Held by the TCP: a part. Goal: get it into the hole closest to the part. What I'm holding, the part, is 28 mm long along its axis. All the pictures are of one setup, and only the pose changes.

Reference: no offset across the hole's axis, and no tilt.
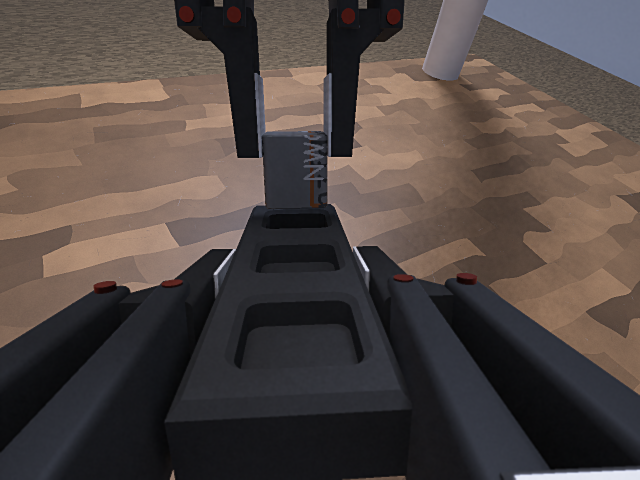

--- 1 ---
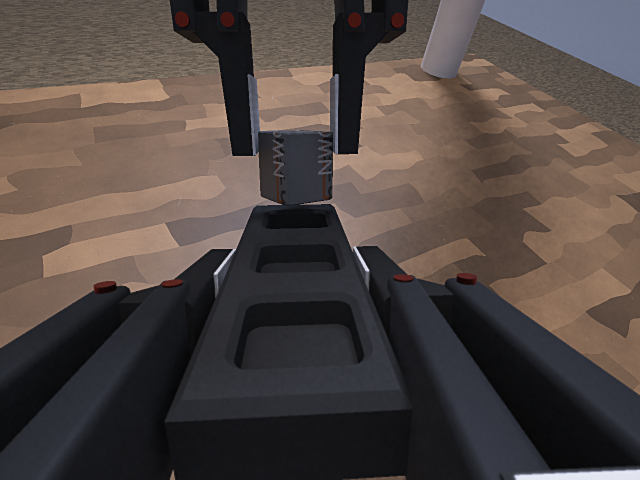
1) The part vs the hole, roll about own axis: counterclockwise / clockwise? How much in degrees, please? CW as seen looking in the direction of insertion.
Counterclockwise, 32°
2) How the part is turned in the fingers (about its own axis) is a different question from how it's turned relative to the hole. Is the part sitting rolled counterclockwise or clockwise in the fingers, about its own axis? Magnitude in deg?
Counterclockwise, 32°
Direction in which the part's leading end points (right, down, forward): [-0.01, 0.95, 0.32]

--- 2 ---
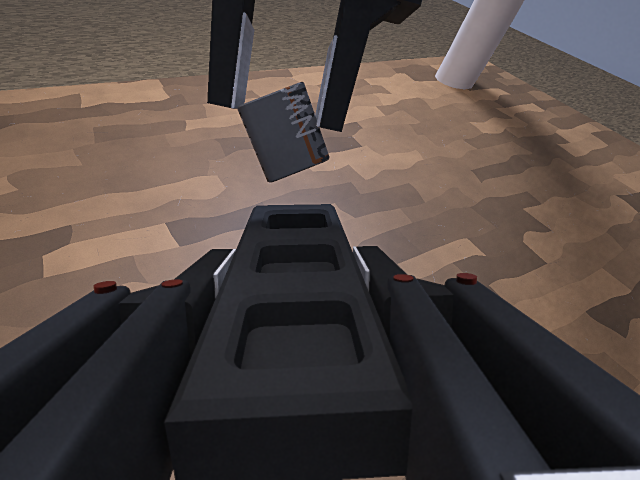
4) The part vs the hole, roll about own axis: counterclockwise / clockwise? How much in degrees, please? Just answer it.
Counterclockwise, 6°
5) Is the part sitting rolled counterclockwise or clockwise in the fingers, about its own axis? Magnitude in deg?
Counterclockwise, 6°
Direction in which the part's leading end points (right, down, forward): [0.34, 0.88, 0.35]

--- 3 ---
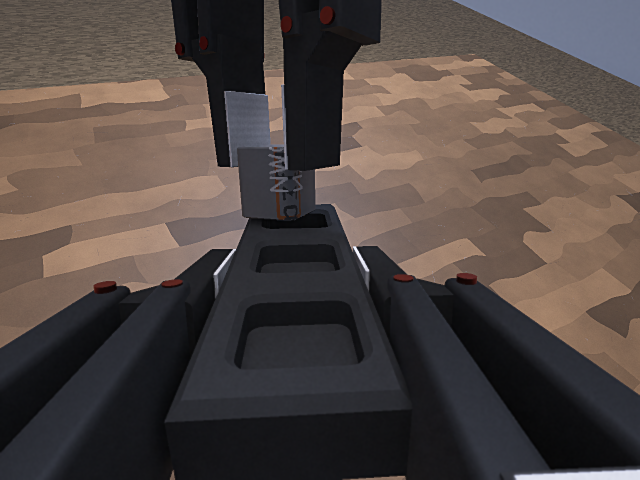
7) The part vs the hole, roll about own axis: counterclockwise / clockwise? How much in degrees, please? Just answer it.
Clockwise, 26°
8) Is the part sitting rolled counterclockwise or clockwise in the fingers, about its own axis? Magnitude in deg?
Counterclockwise, 12°
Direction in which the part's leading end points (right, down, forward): [0.02, 0.96, 0.28]

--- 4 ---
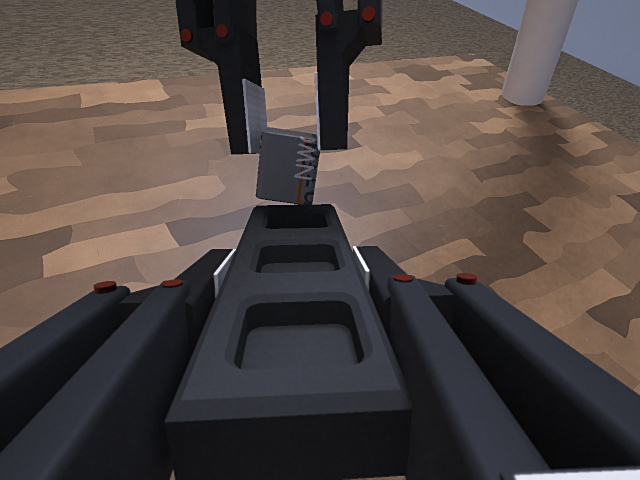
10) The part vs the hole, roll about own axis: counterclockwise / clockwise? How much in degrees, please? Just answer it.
Clockwise, 2°
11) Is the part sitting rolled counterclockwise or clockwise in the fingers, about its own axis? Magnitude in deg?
Counterclockwise, 12°
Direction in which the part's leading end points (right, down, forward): [-0.15, 0.93, 0.34]

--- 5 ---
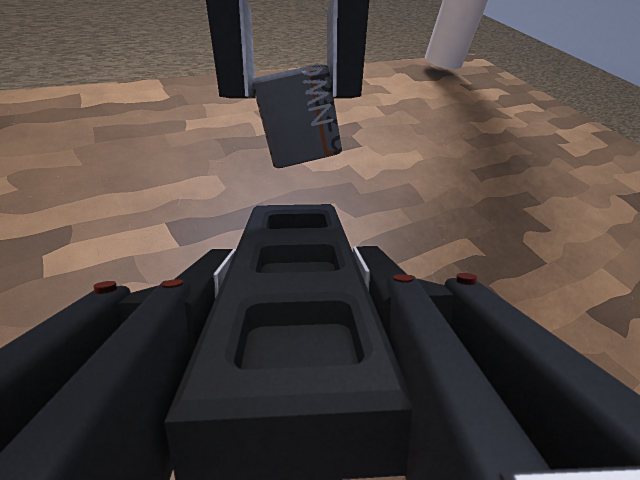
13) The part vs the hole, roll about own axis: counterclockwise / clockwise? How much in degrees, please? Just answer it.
Counterclockwise, 5°
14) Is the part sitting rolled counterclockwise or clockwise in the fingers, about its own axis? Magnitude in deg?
Counterclockwise, 6°
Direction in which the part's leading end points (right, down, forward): [0.19, 0.87, 0.46]
